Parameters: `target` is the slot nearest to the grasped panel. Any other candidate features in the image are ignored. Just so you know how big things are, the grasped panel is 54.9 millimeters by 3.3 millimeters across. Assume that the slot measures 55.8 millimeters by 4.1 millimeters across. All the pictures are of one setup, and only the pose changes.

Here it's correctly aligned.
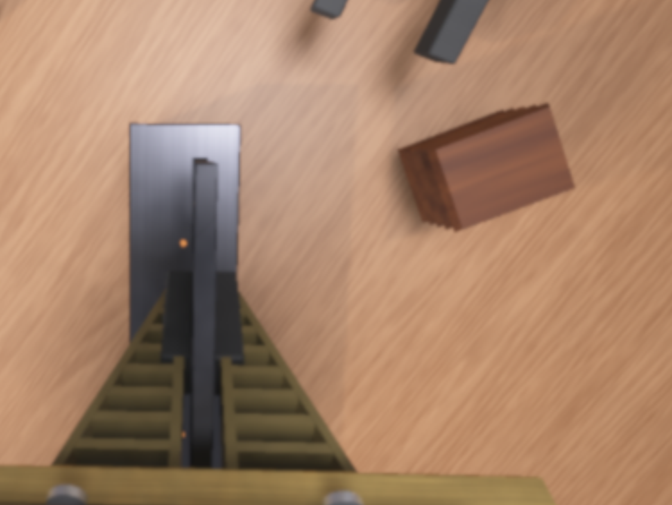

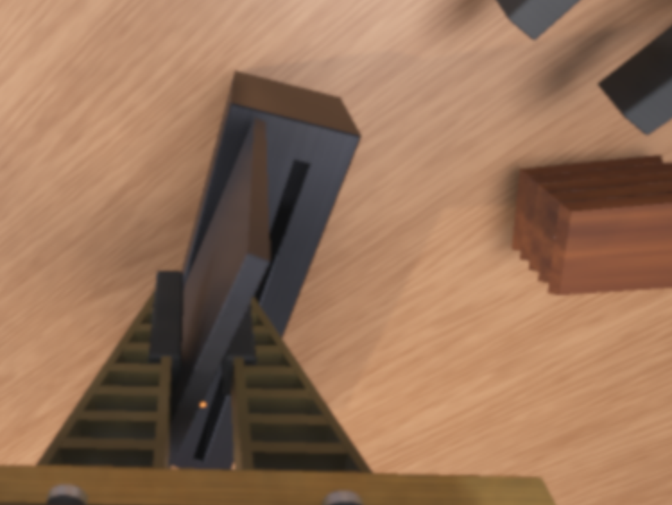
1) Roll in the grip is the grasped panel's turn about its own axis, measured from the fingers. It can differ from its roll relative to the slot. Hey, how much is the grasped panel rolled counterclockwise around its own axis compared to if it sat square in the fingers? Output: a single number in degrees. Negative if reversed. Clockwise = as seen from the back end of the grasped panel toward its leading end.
-19.2

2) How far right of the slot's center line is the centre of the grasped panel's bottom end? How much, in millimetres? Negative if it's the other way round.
-14

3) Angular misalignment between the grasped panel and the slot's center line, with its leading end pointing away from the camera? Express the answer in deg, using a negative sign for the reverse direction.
2.8

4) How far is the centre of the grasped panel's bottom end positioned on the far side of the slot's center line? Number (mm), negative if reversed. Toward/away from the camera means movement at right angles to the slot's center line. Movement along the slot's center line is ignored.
-14
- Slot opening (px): (272, 247)
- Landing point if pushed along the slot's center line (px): (223, 203)

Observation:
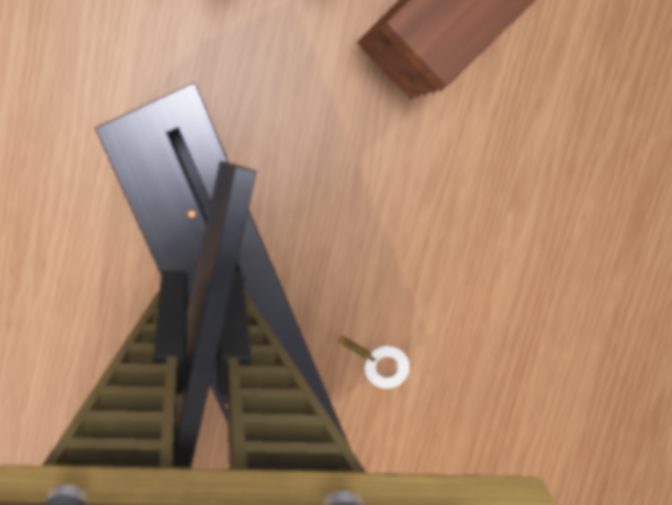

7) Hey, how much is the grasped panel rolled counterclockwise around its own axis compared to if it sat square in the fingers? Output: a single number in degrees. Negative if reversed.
-10.9

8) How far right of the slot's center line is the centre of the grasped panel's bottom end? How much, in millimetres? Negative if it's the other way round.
0

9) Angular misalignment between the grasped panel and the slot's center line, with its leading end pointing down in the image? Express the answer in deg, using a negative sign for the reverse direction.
0.0

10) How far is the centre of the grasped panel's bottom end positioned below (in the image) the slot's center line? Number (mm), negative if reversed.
11
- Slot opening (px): (206, 207)
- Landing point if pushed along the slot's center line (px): (204, 241)

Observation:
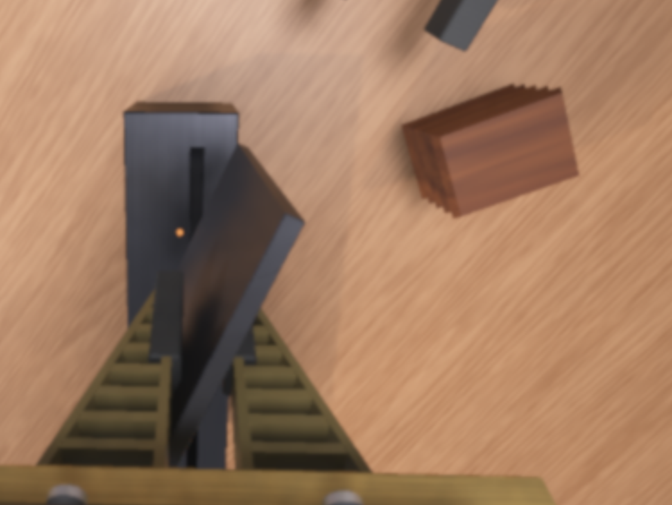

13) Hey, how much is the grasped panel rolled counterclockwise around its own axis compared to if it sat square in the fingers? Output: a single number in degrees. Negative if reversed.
-23.7

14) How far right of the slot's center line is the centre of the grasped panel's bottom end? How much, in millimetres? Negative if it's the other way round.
2

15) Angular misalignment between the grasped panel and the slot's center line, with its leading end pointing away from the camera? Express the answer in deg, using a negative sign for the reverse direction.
1.0

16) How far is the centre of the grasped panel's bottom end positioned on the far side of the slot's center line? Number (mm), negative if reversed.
-7
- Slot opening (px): (195, 232)
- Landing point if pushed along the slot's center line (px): (200, 211)

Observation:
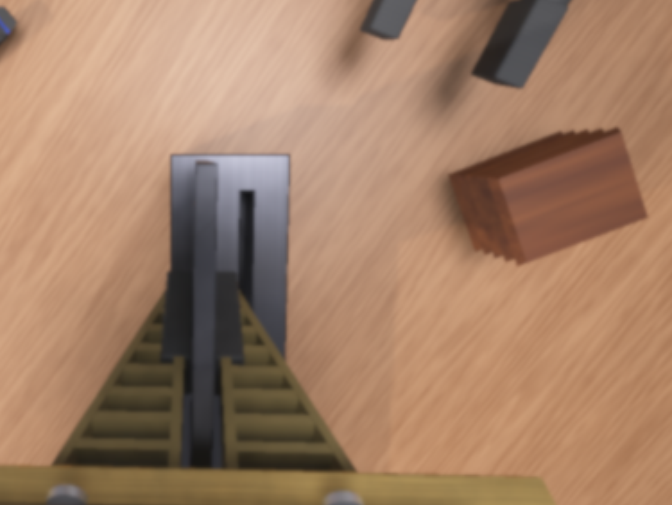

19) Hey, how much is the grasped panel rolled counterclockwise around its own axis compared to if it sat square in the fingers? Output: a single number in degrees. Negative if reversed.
0.0

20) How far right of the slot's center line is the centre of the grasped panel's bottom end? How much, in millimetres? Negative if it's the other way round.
-14

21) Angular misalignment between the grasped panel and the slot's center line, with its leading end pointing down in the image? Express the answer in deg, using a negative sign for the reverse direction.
0.0

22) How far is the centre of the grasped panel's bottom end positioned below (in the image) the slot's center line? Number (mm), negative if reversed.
-10
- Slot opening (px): (245, 281)
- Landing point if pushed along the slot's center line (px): (199, 249)

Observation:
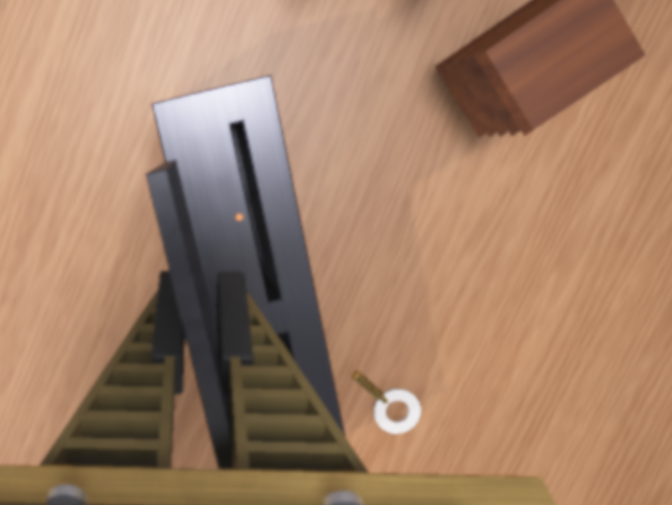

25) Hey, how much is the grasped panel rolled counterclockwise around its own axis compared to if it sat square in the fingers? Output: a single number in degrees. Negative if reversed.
14.0

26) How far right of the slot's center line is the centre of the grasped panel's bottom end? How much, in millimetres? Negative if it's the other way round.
-19

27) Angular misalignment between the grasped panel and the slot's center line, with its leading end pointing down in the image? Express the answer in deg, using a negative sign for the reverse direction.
0.0

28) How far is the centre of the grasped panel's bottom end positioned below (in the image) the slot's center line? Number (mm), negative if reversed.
11
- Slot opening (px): (256, 213)
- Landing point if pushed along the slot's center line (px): (192, 248)

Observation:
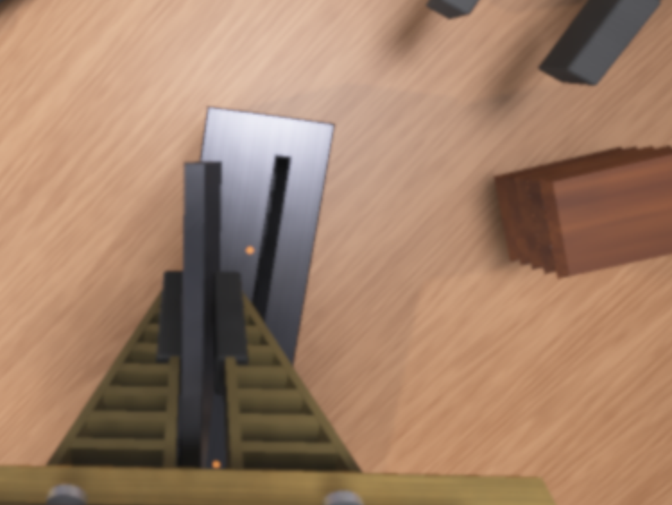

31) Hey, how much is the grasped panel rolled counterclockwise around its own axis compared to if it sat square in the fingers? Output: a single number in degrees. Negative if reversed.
0.0

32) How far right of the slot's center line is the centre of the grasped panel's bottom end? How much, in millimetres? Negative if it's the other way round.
-15

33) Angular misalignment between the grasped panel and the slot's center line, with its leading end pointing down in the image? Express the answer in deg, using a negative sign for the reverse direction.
0.1

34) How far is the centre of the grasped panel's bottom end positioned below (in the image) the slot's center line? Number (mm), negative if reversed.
1
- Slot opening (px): (267, 252)
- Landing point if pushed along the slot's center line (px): (214, 255)

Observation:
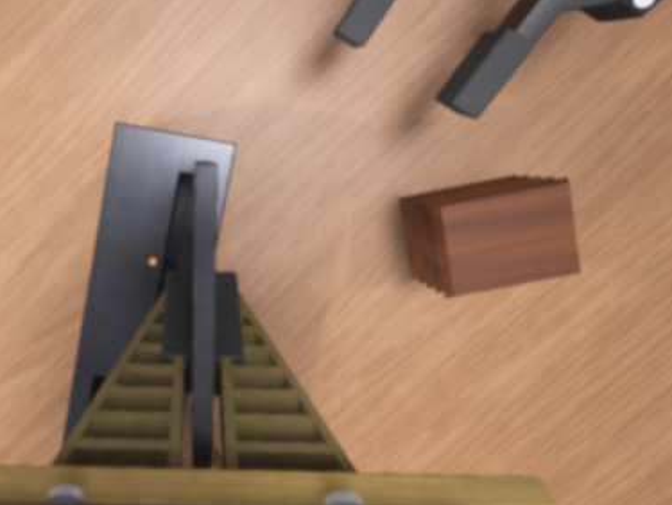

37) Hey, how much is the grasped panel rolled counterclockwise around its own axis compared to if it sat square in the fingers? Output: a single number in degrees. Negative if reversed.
0.0

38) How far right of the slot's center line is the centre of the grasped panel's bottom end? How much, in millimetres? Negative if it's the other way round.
9

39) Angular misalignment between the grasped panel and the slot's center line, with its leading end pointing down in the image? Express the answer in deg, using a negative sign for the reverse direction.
0.0

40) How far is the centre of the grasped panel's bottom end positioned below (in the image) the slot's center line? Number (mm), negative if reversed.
-4
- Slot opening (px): (169, 264)
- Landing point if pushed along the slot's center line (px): (199, 251)
